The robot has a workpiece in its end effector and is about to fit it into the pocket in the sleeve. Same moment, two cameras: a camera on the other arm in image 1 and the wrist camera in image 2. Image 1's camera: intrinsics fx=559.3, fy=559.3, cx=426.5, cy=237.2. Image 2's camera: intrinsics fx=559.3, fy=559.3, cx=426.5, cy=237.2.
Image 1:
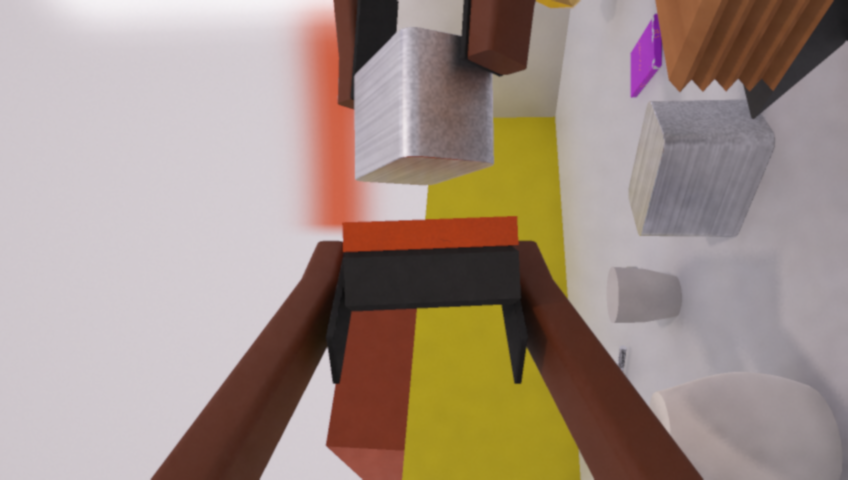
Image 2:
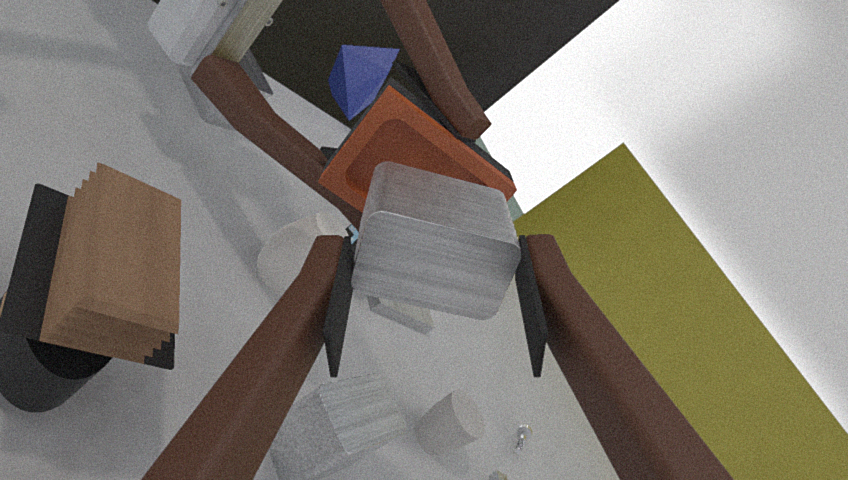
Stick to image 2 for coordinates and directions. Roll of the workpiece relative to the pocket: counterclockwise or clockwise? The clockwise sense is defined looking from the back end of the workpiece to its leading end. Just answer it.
counterclockwise
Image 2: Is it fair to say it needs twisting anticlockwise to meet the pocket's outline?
No
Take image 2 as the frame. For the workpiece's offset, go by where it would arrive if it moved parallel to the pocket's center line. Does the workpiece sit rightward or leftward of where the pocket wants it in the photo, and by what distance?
Rightward, 5.2 mm
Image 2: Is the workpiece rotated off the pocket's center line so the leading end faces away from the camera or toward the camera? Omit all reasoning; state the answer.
toward
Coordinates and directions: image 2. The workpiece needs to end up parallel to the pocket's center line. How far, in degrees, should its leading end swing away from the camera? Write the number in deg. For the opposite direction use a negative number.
3
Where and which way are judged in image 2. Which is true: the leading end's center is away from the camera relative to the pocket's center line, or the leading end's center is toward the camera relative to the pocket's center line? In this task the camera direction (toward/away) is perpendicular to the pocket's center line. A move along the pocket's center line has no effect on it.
away
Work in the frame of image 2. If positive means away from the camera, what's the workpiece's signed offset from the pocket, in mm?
+3.5 mm
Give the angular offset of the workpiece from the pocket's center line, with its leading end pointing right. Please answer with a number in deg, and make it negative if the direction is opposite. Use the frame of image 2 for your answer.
0
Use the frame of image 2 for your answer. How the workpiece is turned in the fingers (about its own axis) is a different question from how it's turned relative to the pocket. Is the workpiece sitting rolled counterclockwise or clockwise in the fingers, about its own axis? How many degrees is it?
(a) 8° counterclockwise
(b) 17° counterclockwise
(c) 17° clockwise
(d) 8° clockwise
c
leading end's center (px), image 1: [419, 173]
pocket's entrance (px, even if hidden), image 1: [424, 224]
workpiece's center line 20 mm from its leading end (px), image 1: [418, 114]
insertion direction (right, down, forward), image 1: [0.04, 1.00, -0.02]
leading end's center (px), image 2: [432, 212]
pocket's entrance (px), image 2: [418, 186]
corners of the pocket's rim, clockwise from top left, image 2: [391, 111], [497, 192], [442, 252], [338, 180]
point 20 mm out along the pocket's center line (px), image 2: [418, 207]
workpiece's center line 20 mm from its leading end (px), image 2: [433, 239]
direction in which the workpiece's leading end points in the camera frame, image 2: [-0.02, -0.51, 0.86]
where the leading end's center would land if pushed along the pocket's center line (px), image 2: [431, 194]
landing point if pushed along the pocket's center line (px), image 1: [421, 225]
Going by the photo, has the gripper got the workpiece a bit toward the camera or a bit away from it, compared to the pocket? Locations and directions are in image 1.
A bit away from the camera, 6.2 mm.
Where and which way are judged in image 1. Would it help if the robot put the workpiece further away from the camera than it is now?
No
